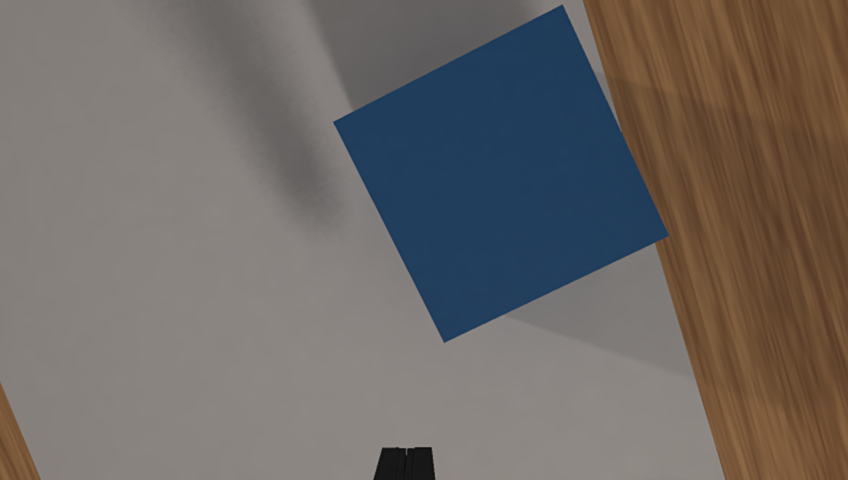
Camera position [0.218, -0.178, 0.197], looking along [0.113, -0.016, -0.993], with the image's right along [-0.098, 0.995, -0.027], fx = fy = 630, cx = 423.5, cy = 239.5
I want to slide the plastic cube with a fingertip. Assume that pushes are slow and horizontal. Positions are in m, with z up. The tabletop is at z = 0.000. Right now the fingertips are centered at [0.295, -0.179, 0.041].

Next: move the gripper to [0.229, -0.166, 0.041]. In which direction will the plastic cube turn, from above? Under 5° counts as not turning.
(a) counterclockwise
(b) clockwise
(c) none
c

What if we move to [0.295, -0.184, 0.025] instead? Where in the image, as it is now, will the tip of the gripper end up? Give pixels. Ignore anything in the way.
[392, 439]

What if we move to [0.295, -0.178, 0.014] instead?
[413, 423]

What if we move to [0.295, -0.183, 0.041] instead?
[390, 465]
